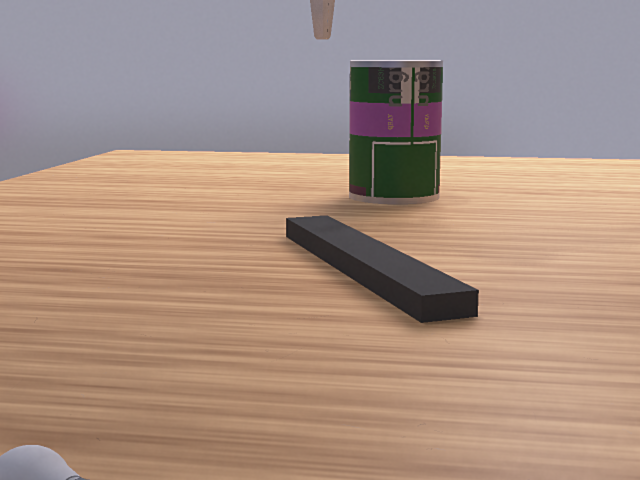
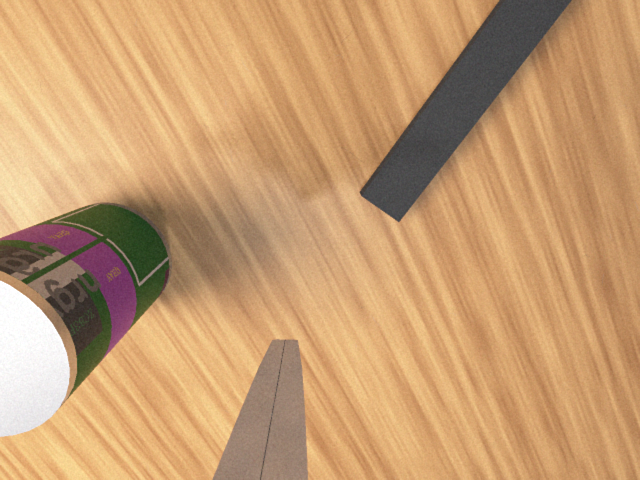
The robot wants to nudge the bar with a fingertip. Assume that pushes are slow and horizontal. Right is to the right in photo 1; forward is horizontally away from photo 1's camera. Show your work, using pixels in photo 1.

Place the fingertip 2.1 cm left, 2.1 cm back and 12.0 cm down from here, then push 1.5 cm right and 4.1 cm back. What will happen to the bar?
Center of mass: [364, 258]
Path: [291, 219] to [312, 231]
The line of the push goes through the center of mass.
That leaves almost no lever to turn it.
Answer: It slides along with almost no turn.
